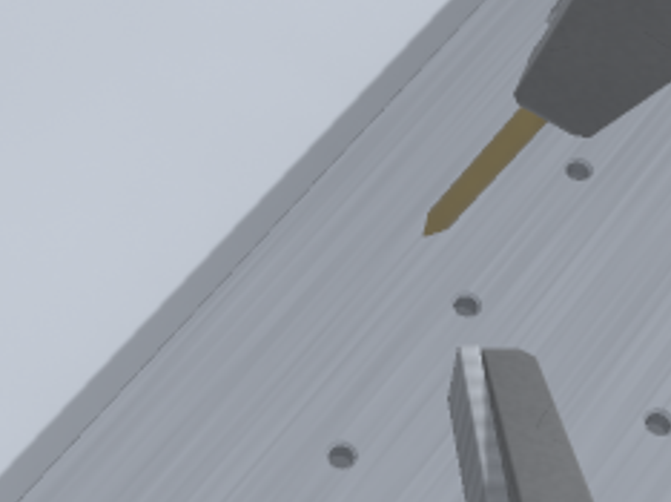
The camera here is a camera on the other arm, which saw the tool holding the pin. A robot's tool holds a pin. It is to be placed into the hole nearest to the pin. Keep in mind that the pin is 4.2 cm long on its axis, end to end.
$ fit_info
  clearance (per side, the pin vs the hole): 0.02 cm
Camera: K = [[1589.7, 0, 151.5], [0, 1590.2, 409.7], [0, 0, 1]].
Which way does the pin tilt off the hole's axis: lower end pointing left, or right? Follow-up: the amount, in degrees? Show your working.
Lower end at (424, 235)
20 mm back along its center line: (508, 142)
If it were straight, that would be at (458, 103)
The difference has a component of 58.3 px right
At about 11.26 px/mm, that's 58.3 / 11.26 = 5.2 mm
Its upper end leans asin(5.2 / 20) = 15° that way, so its lower end points left
Answer: left, 15 degrees
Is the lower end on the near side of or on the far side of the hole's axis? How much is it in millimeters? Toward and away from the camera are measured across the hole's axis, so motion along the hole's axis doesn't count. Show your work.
Lower end at (424, 235), hole at (341, 455)
Gap along the axis ≈ 40.5 mm
Pushed straight in, it lands at (375, 431)
Its miss has a component of 31.1 px to the far side
Scale that way ≈ 7.08 px/mm
Offset = 31.1 / 7.08 = 4.4 mm
Answer: far side, 4.4 mm
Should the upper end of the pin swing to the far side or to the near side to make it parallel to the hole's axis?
far side
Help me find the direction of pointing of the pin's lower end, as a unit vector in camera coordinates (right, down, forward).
[-0.22, 0.31, 0.92]
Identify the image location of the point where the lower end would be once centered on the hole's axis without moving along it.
(383, 262)
